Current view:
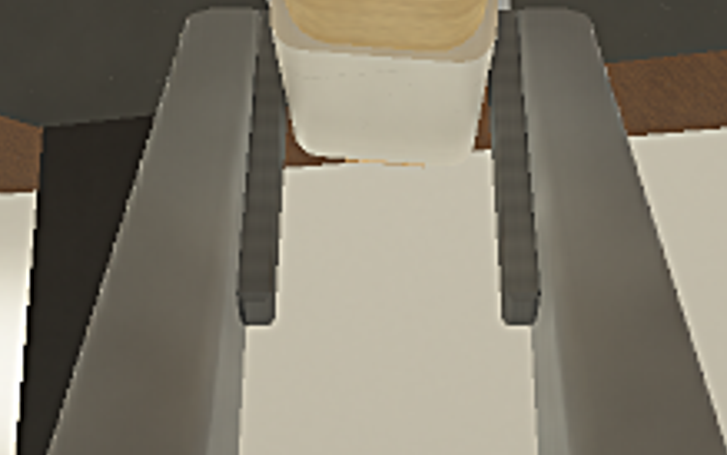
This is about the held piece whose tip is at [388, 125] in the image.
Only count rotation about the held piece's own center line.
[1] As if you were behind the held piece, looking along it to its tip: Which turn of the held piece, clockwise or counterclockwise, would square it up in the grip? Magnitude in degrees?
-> 4.7° counterclockwise
